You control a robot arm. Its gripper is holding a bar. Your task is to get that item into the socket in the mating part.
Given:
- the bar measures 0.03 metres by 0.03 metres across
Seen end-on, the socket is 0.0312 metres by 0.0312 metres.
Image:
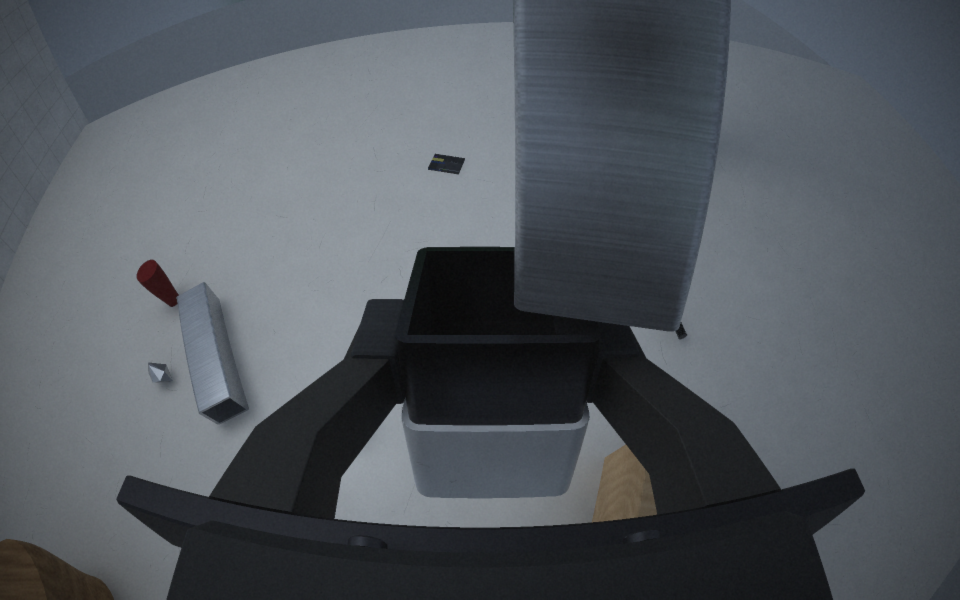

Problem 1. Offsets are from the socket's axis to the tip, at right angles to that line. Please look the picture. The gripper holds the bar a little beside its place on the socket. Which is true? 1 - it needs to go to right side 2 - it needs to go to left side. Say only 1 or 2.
2
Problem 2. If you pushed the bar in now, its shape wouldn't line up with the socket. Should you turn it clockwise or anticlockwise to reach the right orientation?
Turn it anticlockwise.
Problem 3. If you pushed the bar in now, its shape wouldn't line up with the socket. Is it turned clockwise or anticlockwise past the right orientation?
It's turned clockwise past it.
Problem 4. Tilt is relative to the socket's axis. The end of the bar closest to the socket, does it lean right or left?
It leans right.
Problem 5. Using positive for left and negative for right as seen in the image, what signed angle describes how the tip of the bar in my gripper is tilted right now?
-2°
